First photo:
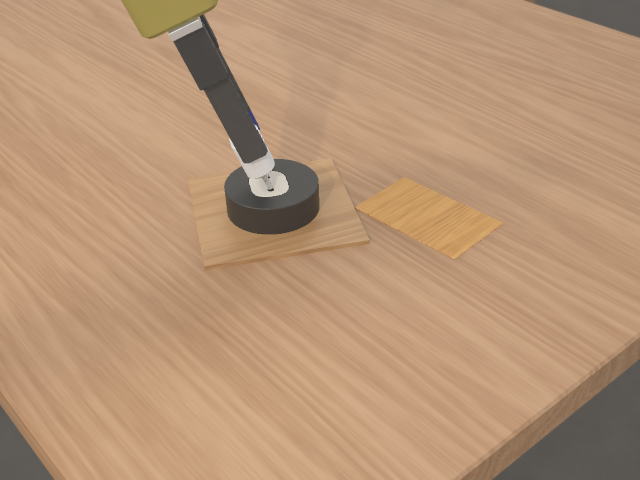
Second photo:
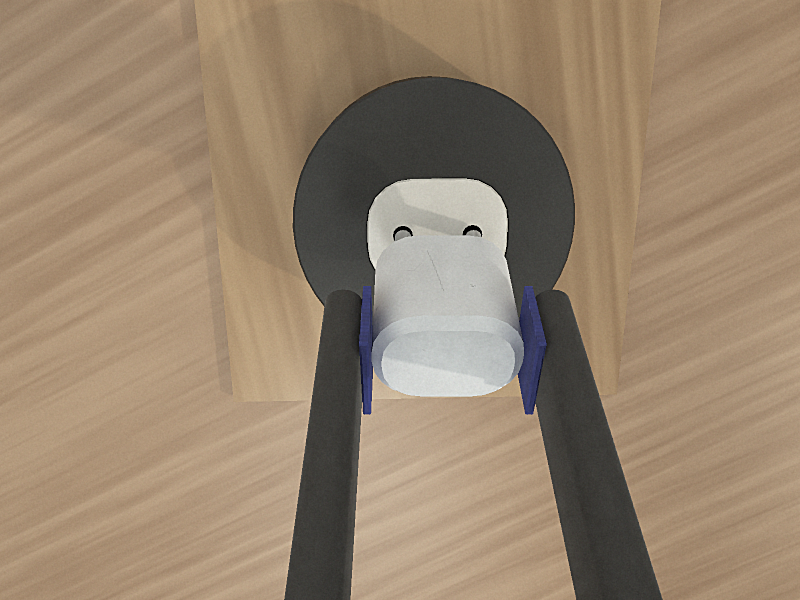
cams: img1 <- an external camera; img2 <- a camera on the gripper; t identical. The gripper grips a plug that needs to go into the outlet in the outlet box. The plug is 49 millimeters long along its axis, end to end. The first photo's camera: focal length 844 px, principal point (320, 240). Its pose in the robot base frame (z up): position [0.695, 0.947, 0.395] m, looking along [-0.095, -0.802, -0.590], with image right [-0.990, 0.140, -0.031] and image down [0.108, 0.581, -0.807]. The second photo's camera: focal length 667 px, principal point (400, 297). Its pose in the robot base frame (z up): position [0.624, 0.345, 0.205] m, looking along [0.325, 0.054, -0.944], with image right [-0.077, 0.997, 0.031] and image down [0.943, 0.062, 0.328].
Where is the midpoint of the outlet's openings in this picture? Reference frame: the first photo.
(268, 183)
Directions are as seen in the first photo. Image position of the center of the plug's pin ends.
(268, 182)
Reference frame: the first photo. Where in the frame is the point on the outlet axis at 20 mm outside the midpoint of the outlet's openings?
(267, 162)
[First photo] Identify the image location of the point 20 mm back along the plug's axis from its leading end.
(258, 163)
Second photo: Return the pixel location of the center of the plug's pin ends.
(438, 235)
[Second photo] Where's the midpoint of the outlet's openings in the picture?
(437, 235)
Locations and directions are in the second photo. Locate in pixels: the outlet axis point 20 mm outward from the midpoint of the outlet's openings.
(444, 254)
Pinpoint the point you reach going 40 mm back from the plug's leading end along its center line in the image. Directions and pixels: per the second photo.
(445, 335)
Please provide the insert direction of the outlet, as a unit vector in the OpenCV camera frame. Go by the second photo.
[-0.03, -0.33, 0.94]
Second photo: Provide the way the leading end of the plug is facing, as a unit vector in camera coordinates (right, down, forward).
[0.00, -0.63, 0.77]
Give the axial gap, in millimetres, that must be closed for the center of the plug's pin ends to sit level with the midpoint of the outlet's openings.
1.0 mm
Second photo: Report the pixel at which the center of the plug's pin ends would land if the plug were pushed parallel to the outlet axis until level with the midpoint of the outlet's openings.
(437, 235)
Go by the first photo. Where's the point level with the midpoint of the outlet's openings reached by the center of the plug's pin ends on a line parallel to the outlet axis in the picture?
(268, 183)
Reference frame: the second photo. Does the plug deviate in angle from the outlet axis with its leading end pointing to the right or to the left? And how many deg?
right, 1.7°
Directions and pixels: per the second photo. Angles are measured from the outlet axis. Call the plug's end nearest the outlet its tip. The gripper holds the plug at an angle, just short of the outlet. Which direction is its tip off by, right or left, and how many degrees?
Right, 1.7 degrees
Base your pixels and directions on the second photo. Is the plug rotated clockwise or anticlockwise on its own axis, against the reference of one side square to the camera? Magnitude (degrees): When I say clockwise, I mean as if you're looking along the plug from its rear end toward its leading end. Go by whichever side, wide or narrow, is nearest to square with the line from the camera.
clockwise, 5.7°
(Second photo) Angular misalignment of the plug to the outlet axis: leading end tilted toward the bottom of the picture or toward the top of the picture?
up
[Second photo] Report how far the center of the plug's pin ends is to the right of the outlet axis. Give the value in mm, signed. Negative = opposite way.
0.0
